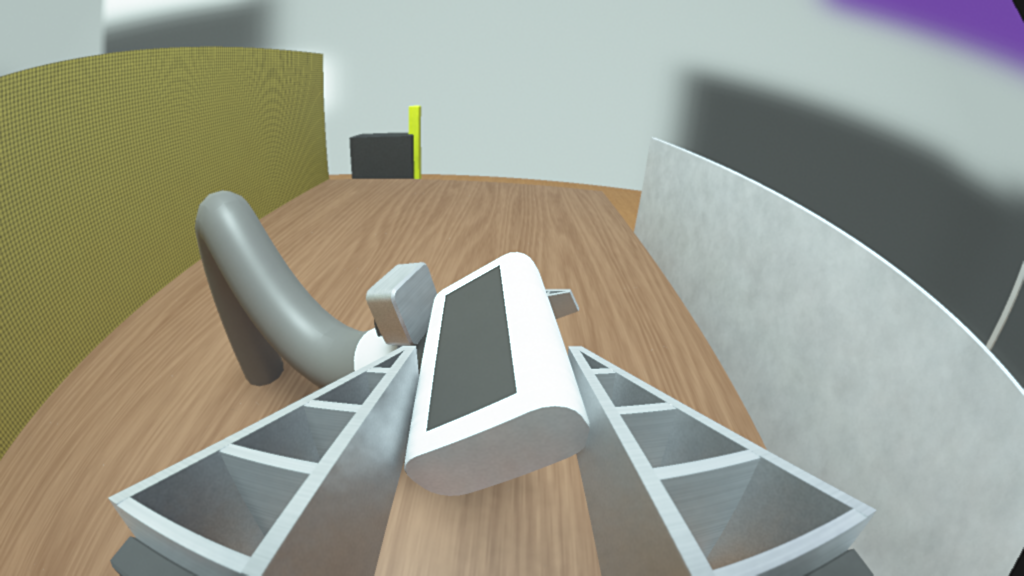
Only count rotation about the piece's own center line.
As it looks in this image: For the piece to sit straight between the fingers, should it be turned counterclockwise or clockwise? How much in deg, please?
clockwise, 30 degrees
